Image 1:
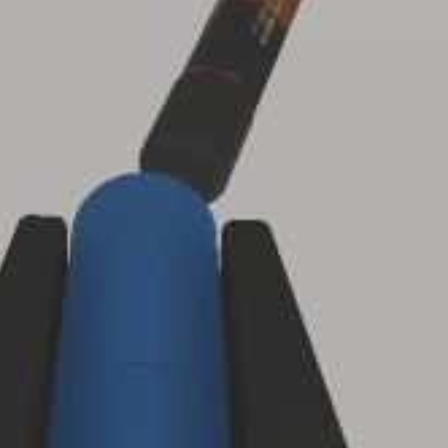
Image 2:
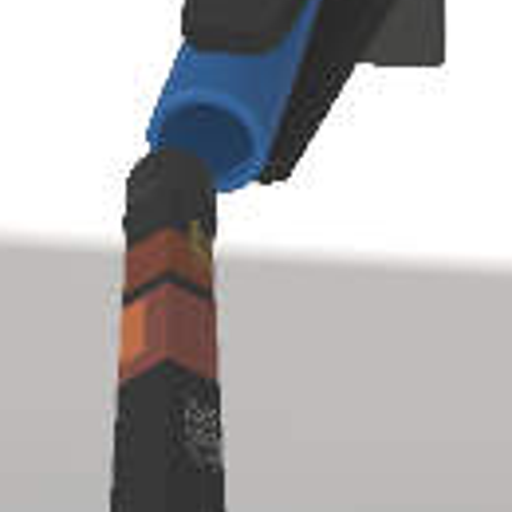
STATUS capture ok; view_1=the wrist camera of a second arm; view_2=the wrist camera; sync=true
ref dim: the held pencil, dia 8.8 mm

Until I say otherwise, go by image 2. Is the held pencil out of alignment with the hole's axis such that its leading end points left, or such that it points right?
left
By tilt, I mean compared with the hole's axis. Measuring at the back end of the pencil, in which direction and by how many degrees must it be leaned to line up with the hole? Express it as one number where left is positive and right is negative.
+6°
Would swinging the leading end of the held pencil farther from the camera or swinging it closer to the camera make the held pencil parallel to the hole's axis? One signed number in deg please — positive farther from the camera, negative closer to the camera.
-20
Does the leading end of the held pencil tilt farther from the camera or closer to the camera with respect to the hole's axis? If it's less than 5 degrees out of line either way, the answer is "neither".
farther
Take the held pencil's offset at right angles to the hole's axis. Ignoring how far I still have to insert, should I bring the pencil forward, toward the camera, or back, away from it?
I should bring it back.
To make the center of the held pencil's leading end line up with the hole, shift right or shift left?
right
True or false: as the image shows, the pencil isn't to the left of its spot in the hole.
False
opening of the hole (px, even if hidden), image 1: (144, 236)
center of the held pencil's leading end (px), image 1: (180, 176)
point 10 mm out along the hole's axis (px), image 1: (145, 185)
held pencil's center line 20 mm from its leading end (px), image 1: (232, 60)
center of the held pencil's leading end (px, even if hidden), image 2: (170, 188)
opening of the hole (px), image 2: (206, 144)
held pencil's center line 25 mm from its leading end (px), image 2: (170, 270)
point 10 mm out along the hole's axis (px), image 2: (186, 197)
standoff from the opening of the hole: 13.5 mm
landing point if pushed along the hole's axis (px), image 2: (198, 116)
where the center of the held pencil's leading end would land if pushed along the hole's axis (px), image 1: (181, 243)
